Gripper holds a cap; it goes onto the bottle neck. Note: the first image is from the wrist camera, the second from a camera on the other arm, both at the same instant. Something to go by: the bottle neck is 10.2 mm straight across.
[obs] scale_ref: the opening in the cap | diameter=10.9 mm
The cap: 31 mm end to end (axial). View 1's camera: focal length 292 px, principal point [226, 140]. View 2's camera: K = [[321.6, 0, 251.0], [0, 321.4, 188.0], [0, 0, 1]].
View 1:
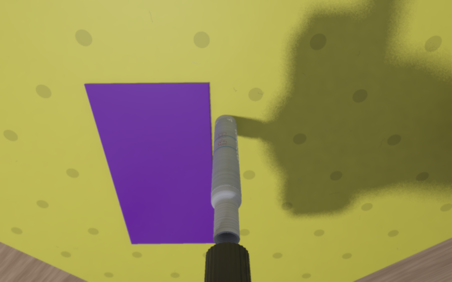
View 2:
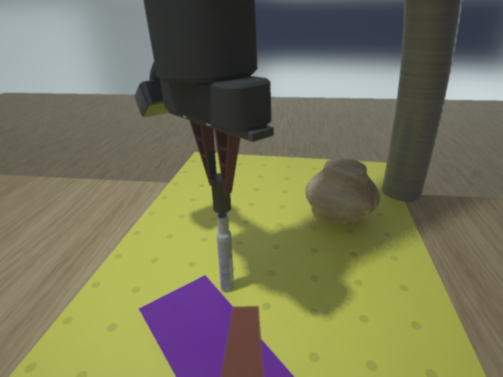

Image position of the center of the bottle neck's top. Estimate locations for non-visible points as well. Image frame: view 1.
[226, 239]
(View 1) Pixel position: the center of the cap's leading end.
[227, 255]
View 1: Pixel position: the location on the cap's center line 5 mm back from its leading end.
[227, 268]
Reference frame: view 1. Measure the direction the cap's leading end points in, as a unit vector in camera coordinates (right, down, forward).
[-0.01, -0.55, 0.83]
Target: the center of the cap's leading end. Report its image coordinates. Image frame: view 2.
[222, 208]
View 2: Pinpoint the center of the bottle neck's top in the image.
[222, 215]
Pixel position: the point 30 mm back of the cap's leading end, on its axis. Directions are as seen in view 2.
[220, 178]
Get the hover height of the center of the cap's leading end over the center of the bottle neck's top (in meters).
0.0069 m
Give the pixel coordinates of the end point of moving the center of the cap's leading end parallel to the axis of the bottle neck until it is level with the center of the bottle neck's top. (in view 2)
[222, 215]
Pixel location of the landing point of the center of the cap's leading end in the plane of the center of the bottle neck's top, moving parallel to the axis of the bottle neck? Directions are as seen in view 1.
[227, 239]
